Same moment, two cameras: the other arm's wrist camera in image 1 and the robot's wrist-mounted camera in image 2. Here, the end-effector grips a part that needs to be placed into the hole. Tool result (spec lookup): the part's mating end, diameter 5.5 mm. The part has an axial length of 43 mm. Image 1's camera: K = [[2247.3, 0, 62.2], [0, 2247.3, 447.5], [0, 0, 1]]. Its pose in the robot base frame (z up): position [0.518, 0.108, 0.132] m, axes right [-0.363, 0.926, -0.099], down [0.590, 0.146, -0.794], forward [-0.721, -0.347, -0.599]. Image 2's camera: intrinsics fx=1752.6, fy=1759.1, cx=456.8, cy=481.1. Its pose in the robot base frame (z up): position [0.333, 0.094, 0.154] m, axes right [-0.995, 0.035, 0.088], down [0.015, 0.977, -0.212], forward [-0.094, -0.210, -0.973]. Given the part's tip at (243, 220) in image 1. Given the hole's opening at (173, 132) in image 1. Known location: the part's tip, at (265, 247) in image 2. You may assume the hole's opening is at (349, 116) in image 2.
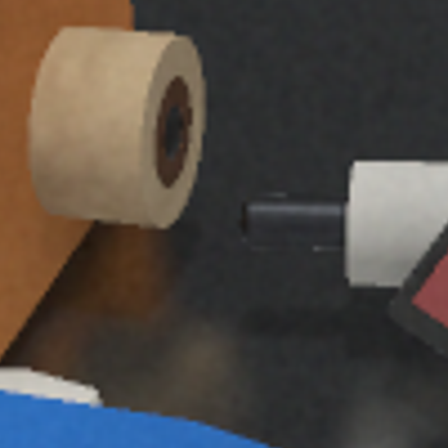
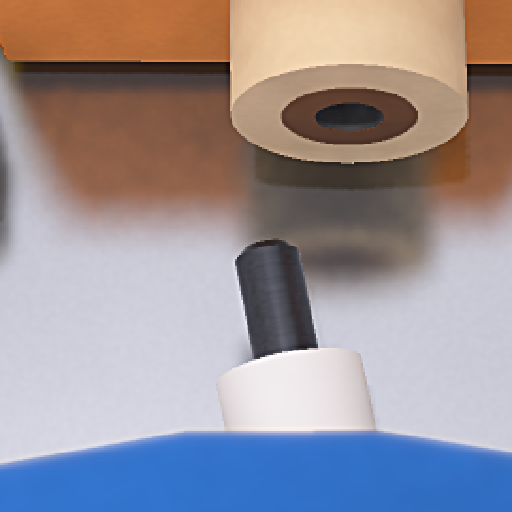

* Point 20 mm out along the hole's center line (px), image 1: (362, 151)
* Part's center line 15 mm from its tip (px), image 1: (393, 224)
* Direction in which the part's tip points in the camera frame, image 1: [-0.98, -0.05, 0.22]
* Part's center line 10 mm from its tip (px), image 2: (287, 360)
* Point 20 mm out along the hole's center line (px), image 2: (355, 348)
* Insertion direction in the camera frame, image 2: [-0.03, -0.98, 0.21]
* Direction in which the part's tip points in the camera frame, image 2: [-0.20, -0.96, 0.19]
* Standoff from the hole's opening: 10 mm
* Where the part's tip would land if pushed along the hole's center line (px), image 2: (264, 140)
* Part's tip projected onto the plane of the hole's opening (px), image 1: (153, 209)

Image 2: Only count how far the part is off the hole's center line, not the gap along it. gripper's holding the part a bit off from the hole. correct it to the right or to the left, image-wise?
to the right

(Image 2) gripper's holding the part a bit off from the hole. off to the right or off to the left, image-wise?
to the left

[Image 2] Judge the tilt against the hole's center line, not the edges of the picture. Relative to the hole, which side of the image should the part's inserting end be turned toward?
Right

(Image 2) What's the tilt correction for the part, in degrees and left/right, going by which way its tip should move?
9.8° right

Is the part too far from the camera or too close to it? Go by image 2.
Too far from the camera, by 5 mm.

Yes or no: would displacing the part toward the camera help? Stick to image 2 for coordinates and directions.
Yes

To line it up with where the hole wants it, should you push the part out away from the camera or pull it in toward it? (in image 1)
Push out

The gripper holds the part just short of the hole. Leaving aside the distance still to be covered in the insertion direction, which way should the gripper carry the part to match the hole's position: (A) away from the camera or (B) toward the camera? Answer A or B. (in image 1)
A

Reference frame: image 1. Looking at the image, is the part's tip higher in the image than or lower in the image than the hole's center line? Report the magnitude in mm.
Lower, 8 mm

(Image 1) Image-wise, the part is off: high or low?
Low

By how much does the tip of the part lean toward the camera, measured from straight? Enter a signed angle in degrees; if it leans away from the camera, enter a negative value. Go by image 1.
8.5°

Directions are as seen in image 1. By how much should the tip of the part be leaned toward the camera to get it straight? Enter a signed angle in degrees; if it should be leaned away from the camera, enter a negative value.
-8.5°
